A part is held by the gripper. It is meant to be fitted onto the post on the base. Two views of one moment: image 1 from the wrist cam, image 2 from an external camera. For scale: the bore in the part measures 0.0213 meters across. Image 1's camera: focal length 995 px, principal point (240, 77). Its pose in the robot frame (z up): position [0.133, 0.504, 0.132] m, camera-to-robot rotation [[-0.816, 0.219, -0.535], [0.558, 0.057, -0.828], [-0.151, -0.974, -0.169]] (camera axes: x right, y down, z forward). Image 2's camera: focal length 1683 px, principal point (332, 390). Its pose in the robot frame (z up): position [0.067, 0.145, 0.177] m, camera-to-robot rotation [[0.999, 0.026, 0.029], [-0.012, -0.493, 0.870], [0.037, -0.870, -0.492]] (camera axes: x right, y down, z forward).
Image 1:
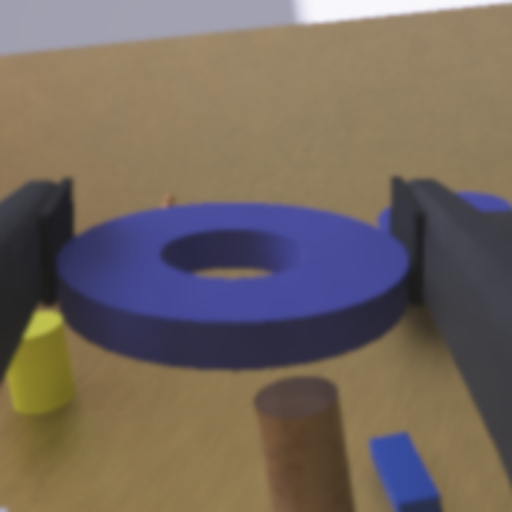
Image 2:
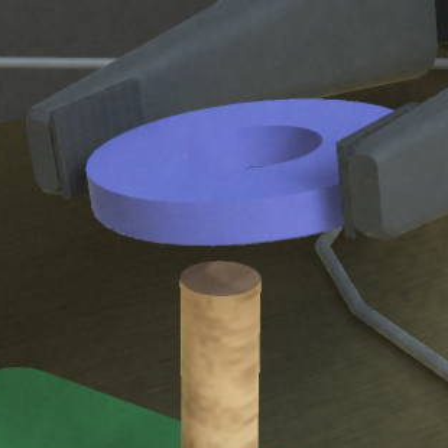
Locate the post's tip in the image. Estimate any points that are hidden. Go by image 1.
(296, 396)
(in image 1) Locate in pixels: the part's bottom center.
(232, 294)
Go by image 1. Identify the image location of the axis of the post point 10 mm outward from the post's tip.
(286, 334)
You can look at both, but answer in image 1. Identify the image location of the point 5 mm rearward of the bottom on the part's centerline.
(232, 261)
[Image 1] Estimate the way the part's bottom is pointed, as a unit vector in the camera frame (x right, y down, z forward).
[0.00, 0.99, 0.16]
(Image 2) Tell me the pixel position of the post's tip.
(220, 278)
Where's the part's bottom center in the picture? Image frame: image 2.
(257, 187)
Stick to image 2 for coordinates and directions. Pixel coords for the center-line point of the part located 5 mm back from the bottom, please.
(254, 156)
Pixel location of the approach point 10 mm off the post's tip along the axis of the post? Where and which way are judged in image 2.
(220, 220)
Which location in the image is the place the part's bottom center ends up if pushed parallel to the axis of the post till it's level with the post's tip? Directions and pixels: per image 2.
(255, 289)
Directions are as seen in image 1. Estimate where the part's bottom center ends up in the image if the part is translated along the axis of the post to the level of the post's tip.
(250, 403)
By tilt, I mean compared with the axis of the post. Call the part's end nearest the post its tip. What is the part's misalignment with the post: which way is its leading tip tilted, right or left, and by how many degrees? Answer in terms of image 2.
Right, 7.2 degrees
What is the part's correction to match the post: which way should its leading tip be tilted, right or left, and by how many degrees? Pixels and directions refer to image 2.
Left, 7.2 degrees
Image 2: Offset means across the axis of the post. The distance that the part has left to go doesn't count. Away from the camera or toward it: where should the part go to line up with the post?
Away from it
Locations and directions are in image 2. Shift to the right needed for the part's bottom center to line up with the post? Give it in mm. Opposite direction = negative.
-5.6
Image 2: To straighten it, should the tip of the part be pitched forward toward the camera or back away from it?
The tip should be pitched back away from the camera.
